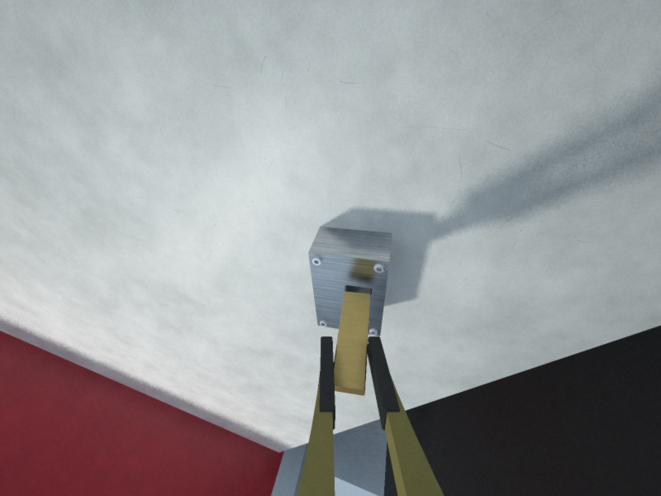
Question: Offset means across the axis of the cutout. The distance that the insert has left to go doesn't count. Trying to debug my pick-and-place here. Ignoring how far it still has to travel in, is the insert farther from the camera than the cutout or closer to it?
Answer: Closer
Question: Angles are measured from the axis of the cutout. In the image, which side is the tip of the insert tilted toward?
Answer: Left
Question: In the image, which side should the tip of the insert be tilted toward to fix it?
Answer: Right
